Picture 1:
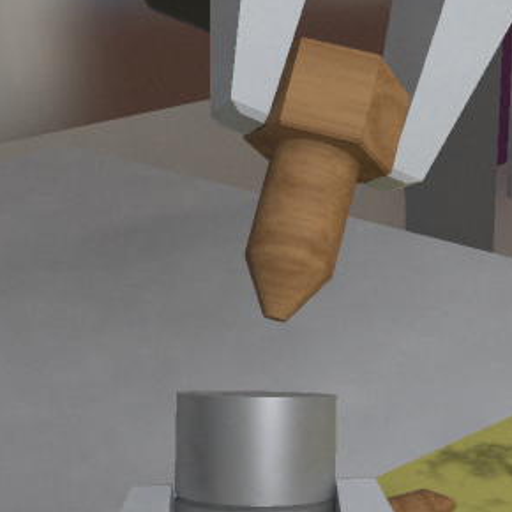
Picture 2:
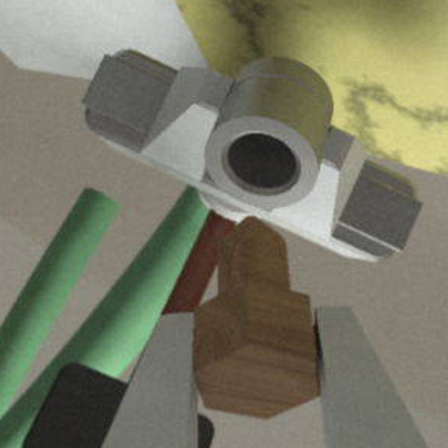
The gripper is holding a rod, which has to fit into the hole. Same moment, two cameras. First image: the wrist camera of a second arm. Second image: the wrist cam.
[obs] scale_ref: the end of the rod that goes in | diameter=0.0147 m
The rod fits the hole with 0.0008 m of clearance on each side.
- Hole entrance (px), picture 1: (256, 393)
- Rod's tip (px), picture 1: (274, 318)
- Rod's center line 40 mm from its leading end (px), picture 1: (334, 87)
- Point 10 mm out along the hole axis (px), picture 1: (257, 333)
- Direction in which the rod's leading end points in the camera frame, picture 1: [-0.25, 0.96, -0.11]
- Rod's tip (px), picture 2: (250, 221)
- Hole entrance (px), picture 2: (260, 164)
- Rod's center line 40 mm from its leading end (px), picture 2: (258, 376)
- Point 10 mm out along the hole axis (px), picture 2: (250, 193)
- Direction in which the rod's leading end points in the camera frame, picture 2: [-0.04, -0.67, 0.74]
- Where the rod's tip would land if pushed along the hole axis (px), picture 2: (262, 186)
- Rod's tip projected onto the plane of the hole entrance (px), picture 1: (273, 395)
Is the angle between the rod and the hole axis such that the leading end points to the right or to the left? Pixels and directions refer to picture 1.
Left
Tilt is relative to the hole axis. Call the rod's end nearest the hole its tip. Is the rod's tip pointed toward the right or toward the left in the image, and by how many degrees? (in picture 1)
Toward the left, 14°
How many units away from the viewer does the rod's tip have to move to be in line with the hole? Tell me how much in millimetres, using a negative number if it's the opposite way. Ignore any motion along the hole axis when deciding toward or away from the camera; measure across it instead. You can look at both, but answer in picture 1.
5.7
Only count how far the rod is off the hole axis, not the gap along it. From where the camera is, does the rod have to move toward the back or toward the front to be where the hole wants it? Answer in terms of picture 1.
back
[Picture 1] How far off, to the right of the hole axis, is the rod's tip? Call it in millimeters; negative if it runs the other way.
2.7
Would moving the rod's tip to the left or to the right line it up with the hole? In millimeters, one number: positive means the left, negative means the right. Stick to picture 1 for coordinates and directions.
2.7
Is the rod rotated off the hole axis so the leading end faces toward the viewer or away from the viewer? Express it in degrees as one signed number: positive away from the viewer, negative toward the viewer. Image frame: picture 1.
-6
